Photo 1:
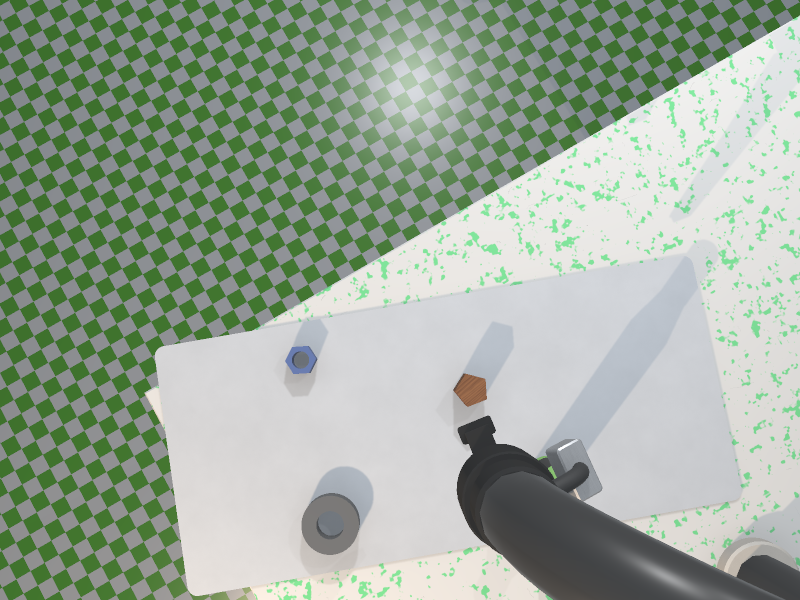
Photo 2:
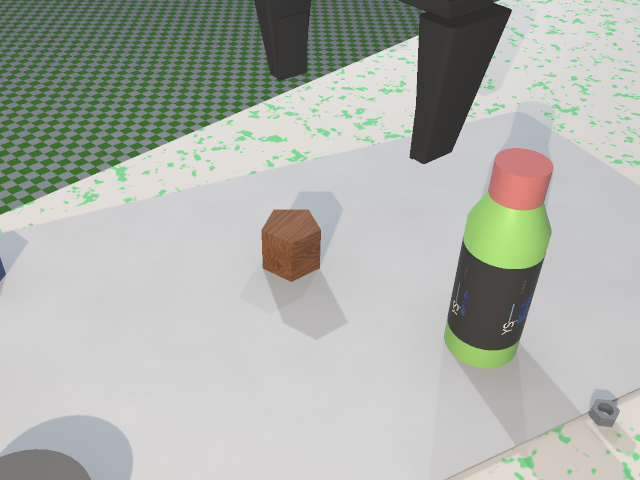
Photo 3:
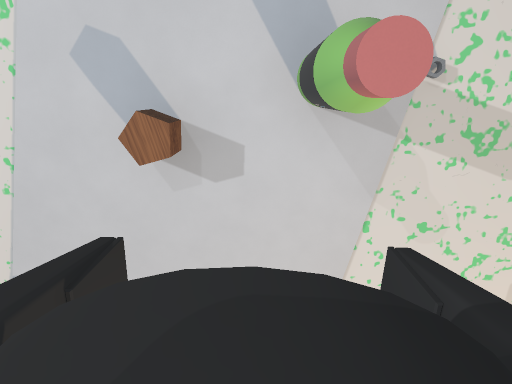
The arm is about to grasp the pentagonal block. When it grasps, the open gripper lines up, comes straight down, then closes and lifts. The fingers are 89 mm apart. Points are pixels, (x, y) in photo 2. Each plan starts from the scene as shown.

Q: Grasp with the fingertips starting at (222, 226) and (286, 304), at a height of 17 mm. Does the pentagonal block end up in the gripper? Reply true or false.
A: false

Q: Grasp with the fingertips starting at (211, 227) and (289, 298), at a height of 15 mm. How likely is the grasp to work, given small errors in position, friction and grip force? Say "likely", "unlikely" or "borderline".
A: unlikely

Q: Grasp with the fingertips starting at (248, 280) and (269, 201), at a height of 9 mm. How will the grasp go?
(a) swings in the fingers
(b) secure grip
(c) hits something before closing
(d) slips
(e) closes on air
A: d

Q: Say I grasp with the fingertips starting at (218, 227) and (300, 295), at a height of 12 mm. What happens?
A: A finger catches its edge, and pushes it aside.

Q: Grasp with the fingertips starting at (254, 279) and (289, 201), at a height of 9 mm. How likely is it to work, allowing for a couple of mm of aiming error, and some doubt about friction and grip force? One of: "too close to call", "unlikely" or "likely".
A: likely

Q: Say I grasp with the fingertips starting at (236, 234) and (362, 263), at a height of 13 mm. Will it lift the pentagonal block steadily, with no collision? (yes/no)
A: yes

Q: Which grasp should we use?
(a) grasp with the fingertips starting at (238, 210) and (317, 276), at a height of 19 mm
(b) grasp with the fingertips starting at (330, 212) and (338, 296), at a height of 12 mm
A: (a)

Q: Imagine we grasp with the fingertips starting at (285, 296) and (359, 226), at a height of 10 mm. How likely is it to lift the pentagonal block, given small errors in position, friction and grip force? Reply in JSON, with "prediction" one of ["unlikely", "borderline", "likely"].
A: {"prediction": "borderline"}

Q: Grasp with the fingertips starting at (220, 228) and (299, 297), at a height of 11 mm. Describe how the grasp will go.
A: A finger catches its edge, and pushes it aside.
